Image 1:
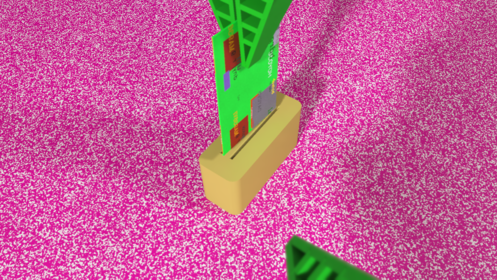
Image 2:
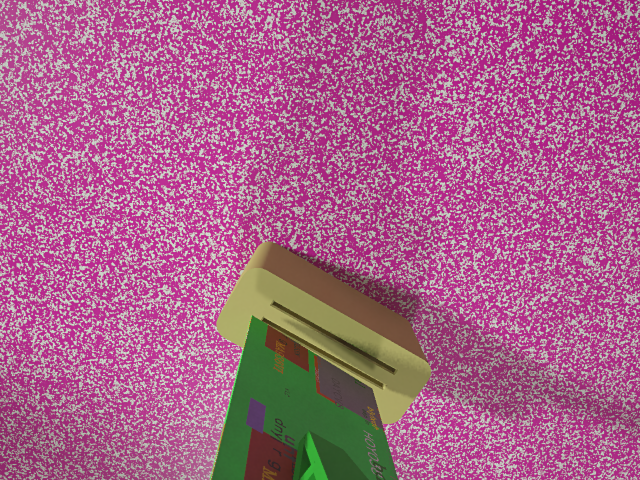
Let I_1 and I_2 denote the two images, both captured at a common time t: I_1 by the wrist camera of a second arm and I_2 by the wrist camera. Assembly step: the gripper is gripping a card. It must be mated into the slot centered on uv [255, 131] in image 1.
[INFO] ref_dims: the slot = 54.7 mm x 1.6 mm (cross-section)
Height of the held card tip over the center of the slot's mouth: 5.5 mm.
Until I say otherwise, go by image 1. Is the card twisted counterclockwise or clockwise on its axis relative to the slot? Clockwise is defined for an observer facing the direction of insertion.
clockwise
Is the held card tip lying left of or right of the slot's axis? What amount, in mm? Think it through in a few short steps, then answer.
Tip at [250, 130], slot at [255, 131]
Gap along the axis ≈ 5.5 mm
Pushed straight in, it lands at [250, 136]
Its miss has a component of 5.1 px left
Scale that way ≈ 1.51 px/mm
Offset = 5.1 / 1.51 = 3.4 mm
Final answer: 3.4 mm left
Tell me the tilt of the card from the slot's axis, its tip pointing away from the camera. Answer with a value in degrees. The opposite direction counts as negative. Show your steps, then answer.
Tip at [250, 130]
50 mm back along its center line: [249, 69]
If it were straight, that would be at [249, 72]
The difference has a component of 2.4 px away from the camera
At about 1.2 px/mm, that's 2.4 / 1.2 = 2.0 mm
Its back end leans asin(2.0 / 50) = 2° that way, so its tip points towards the camera
Final answer: -2
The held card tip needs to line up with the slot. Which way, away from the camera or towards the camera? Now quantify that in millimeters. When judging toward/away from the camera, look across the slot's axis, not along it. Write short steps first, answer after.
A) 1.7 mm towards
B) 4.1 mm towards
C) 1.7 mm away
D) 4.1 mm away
Image 1: tip at [250, 130], slot at [255, 131]
Image 2: tip at [313, 353], slot at [324, 354]
Let g be the gap along the axis, d the offset away from image 1's camera, and s the offset to the right in image 1
s ≈ -3.4 mm
In image 1 it looks 0.4 mm out along the axis: 0.65 g + 0.76 d + 0.01 s = 0.4
In image 2 it looks -4.3 mm across the axis (right is positive): 1.0 d + 0.05 s = -4.3
Solving: g = 5.5 mm, d = -4.1 mm
Final answer: D
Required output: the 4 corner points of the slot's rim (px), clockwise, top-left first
[276, 107], [278, 107], [232, 158], [230, 156]
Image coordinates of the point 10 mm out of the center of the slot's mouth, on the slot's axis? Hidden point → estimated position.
[255, 121]
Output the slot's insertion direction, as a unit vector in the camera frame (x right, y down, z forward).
[0.01, 0.63, 0.77]
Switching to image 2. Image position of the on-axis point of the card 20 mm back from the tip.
[315, 381]
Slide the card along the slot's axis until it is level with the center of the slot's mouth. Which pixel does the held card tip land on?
[313, 346]
